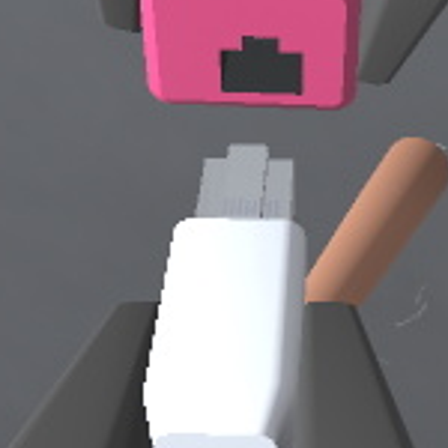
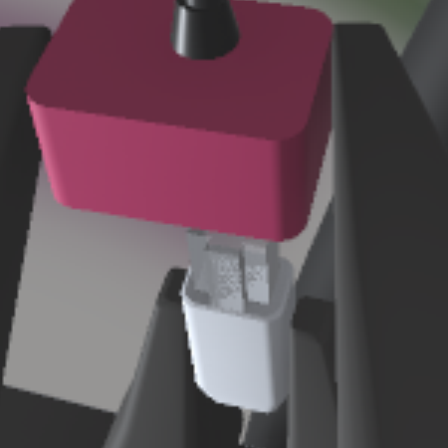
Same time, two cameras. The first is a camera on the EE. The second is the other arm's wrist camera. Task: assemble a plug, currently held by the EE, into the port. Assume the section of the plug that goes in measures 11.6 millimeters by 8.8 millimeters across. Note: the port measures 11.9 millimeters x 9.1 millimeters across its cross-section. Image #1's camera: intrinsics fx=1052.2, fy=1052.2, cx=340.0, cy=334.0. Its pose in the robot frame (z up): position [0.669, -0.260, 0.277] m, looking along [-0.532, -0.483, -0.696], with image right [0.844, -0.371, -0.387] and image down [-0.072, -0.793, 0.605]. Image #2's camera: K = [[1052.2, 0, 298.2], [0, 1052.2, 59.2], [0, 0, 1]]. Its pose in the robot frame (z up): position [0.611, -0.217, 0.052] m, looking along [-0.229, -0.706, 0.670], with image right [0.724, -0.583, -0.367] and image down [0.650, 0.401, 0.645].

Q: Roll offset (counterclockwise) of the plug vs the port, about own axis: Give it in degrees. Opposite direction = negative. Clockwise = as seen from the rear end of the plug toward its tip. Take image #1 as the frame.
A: 2
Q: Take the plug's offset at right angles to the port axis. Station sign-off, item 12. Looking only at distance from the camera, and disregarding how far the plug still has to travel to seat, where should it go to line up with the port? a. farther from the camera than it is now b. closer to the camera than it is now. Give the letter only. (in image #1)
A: b
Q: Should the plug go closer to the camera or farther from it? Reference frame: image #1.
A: Closer
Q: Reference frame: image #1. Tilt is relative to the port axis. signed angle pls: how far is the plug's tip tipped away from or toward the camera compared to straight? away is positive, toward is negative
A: -2°
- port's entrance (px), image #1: (261, 72)
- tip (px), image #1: (250, 177)
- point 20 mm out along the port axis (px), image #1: (251, 151)
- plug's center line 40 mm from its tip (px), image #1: (223, 405)
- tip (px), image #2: (232, 220)
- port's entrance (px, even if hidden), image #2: (216, 148)
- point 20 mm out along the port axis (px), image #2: (225, 244)
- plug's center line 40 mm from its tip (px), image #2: (246, 362)
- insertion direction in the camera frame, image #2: [-0.01, -0.72, -0.69]
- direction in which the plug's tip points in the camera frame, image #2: [-0.02, -0.71, -0.71]
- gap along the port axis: 20.0 mm
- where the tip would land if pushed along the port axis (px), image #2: (223, 124)
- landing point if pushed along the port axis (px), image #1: (260, 98)
